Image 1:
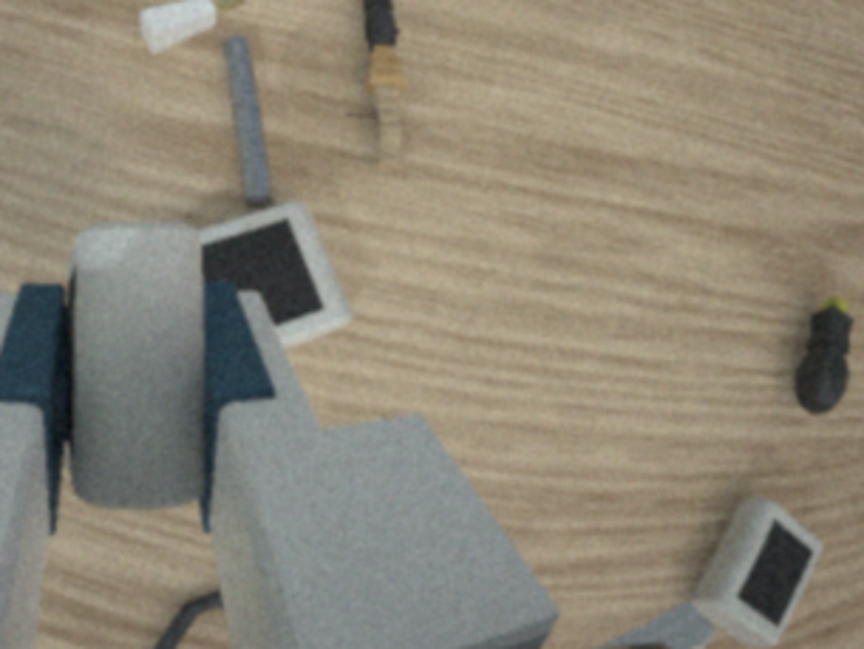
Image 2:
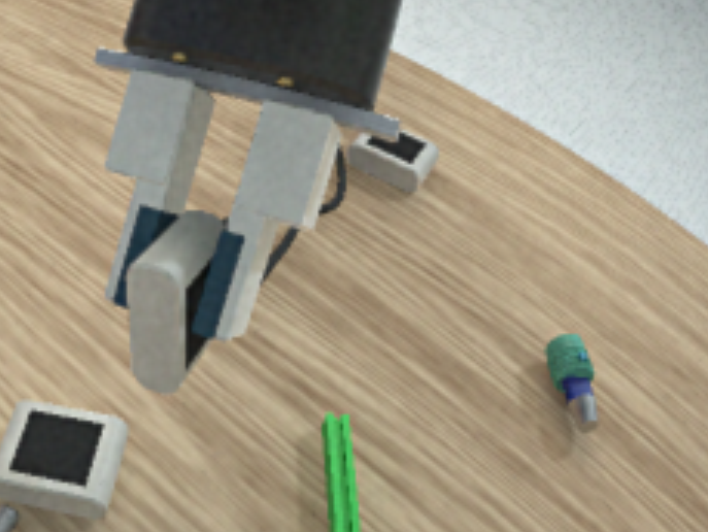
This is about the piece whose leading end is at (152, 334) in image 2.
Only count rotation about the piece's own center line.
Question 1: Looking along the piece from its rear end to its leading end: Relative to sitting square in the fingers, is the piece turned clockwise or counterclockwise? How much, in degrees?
Clockwise, 6°
